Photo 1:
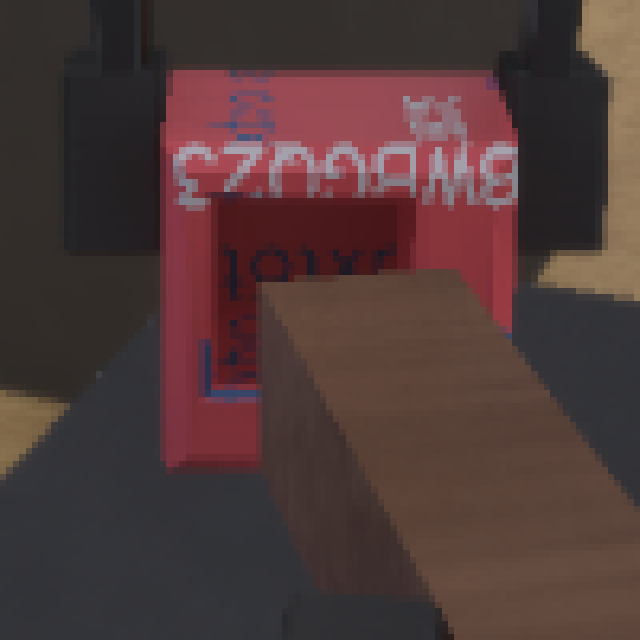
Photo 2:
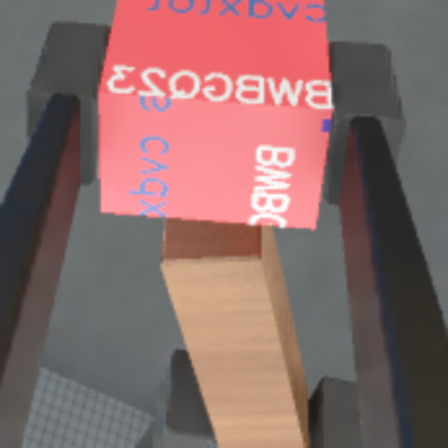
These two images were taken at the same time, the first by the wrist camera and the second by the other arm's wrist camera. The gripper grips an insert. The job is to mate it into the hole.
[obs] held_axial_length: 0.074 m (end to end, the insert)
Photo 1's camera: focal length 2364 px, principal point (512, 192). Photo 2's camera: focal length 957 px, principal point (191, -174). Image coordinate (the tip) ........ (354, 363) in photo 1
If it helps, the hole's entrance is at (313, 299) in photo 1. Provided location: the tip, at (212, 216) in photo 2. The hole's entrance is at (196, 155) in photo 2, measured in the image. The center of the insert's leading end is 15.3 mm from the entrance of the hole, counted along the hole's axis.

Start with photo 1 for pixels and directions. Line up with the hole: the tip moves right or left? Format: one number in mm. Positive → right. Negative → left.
-3
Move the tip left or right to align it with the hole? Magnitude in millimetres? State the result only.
left, 3 mm
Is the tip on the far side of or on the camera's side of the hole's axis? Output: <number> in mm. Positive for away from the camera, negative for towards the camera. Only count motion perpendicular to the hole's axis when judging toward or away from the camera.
1
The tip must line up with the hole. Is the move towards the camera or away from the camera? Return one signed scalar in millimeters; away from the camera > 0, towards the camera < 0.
-1
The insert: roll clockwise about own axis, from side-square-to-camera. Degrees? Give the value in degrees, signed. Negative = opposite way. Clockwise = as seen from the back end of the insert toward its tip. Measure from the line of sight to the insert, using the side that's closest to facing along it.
29
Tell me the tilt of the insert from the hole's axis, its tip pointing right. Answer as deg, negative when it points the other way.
-12
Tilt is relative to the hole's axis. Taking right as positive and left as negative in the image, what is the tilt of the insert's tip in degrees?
-12°
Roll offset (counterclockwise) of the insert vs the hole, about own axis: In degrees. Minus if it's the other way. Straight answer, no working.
0
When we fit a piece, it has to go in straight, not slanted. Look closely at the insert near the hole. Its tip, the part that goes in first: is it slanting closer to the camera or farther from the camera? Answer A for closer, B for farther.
A
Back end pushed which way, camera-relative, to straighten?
Toward the camera.
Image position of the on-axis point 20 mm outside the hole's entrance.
(319, 381)
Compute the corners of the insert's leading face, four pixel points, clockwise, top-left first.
(264, 285), (446, 271), (440, 437), (263, 455)
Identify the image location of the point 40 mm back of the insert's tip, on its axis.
(491, 592)
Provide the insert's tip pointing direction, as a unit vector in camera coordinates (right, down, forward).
[-0.30, -0.35, 0.89]
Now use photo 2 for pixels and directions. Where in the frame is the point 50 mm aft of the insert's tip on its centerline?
(253, 371)
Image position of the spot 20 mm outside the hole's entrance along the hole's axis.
(192, 233)
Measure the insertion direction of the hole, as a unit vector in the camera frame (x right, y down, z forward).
[0.03, -0.87, -0.49]
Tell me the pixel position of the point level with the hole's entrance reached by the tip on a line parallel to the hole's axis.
(216, 155)
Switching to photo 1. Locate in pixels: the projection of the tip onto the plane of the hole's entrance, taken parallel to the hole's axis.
(348, 302)
